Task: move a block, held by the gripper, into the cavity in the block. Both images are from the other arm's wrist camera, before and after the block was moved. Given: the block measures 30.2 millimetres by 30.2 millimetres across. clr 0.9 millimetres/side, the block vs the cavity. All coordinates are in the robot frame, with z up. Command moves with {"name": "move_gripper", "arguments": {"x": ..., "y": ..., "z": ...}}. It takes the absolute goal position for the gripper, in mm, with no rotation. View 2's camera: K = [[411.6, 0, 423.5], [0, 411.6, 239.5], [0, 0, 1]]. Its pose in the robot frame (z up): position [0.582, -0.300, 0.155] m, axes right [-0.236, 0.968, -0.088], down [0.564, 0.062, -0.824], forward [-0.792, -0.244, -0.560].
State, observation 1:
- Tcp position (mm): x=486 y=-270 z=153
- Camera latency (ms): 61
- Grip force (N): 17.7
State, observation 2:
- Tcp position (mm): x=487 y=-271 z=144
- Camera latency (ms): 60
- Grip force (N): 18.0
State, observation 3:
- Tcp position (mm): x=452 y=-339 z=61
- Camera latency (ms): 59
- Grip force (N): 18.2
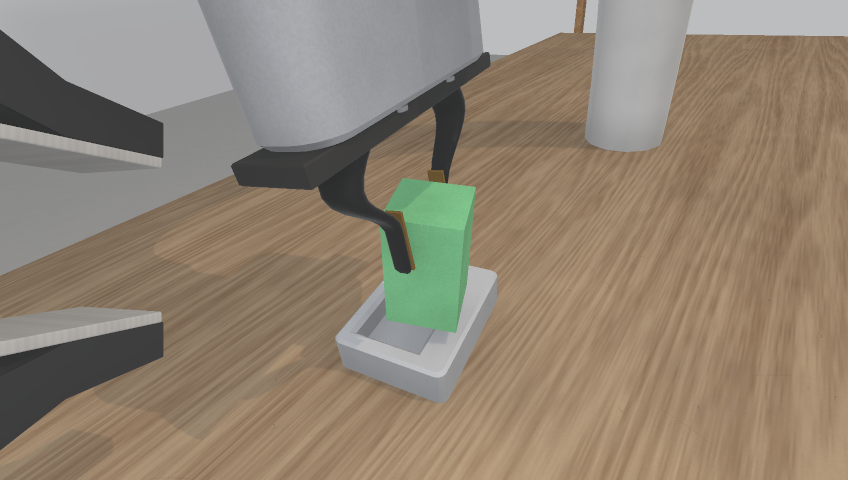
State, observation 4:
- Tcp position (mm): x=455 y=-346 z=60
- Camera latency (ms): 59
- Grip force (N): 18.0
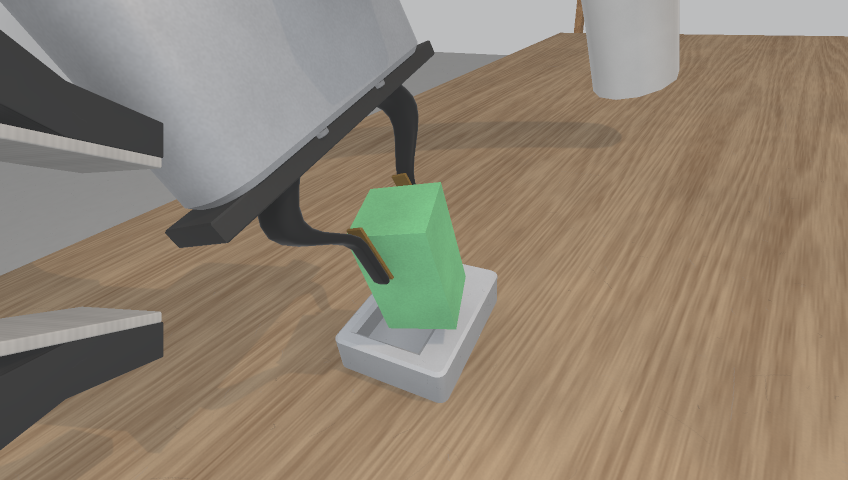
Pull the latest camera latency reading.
59 ms

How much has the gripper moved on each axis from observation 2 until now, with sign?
x=-32 y=-75 z=-84
